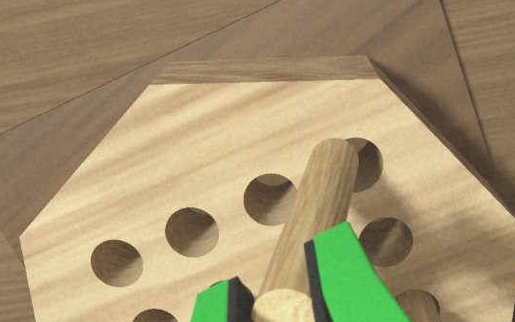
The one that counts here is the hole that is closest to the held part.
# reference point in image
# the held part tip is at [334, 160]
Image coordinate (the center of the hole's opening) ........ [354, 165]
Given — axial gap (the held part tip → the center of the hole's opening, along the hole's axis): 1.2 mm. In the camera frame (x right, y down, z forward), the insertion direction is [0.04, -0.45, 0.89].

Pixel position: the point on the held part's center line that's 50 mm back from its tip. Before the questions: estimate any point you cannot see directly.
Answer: [308, 247]
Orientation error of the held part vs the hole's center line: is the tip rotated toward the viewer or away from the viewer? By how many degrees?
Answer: Toward, 2 degrees
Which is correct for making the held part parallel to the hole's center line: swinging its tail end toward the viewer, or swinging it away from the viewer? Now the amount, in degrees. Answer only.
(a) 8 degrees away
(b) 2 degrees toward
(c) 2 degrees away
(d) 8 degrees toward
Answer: b
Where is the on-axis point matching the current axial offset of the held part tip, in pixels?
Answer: [354, 167]
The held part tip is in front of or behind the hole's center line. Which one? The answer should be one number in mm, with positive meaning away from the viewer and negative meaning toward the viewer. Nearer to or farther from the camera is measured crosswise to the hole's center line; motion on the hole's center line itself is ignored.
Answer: -3
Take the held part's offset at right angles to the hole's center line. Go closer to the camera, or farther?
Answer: Farther.
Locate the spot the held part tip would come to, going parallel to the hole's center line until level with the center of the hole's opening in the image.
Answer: [334, 158]
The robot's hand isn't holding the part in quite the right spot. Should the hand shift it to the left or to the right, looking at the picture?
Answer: It should shift it to the right.
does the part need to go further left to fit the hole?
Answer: no
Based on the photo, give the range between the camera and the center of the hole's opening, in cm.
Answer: 20.2 cm
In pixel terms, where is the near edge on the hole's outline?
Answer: [348, 138]
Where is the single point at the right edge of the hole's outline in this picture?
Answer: [382, 158]
